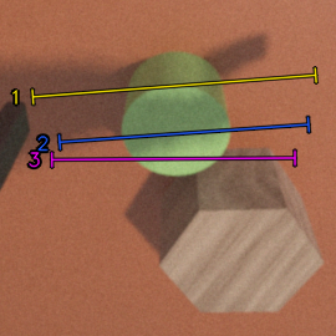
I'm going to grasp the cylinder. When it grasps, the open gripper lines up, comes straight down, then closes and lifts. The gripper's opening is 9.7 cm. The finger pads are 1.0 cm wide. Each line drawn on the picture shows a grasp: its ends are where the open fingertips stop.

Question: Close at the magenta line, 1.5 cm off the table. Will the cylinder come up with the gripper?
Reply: No.
